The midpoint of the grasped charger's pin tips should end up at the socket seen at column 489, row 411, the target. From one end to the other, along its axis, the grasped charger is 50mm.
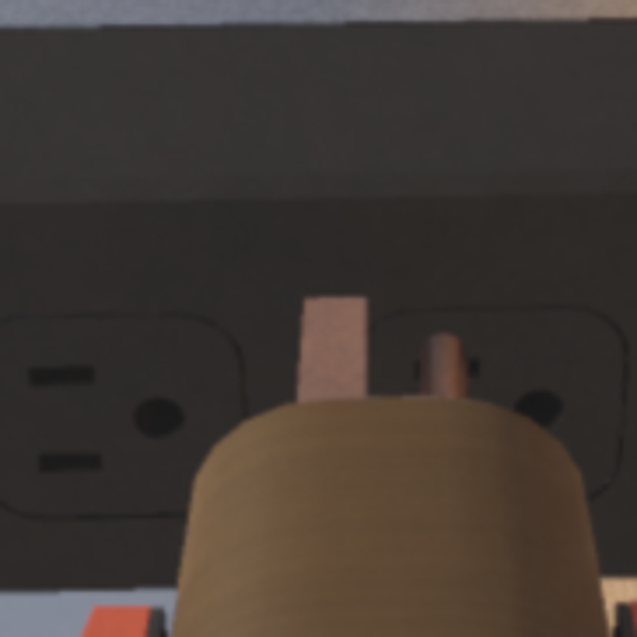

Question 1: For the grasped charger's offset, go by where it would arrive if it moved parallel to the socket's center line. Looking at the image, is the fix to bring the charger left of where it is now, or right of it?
The fix is to bring it right.
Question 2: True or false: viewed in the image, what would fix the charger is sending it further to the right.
True
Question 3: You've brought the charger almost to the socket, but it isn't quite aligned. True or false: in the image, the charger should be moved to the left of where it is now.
False
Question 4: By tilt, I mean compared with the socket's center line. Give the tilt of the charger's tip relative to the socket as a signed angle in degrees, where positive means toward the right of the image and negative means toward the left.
+2°
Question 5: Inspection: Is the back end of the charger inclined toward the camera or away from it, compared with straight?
The back end is inclined 3° away from the camera.
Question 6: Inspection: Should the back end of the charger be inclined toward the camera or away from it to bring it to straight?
The back end should be inclined 3° toward the camera.
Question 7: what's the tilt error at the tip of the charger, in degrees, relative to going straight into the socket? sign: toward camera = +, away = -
+3°
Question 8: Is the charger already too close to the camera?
Yes
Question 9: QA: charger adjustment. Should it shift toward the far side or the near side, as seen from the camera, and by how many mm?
Far side, 20.9 mm
